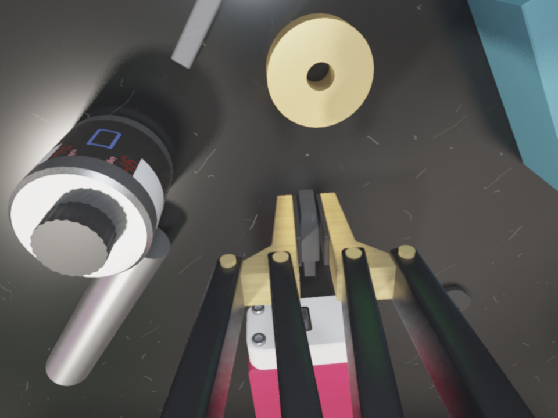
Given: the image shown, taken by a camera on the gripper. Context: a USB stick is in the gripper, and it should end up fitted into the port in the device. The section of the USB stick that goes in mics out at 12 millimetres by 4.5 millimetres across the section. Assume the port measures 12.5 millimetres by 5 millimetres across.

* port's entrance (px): [302, 318]
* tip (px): [308, 265]
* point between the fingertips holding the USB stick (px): [306, 207]
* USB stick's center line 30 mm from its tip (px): [307, 211]
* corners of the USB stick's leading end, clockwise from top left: [302, 255], [313, 254], [315, 276], [304, 276]
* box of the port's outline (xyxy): [296, 307, 310, 330]
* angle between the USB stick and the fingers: 80°
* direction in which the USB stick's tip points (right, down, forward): [0.07, 0.77, 0.64]
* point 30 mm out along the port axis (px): [301, 270]
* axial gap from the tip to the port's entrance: 31 mm
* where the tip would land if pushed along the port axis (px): [310, 316]
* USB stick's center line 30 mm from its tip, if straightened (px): [307, 206]
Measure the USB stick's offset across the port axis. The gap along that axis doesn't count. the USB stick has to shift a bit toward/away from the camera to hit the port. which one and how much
toward, 2 mm
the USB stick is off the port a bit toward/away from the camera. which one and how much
away, 2 mm
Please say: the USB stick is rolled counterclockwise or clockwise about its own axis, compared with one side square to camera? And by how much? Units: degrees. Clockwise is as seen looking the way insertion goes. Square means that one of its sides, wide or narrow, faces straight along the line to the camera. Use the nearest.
counterclockwise, 4°
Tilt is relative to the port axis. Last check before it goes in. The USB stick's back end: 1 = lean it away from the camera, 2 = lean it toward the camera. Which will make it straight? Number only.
1
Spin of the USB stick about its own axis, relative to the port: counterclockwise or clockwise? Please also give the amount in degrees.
clockwise, 3°
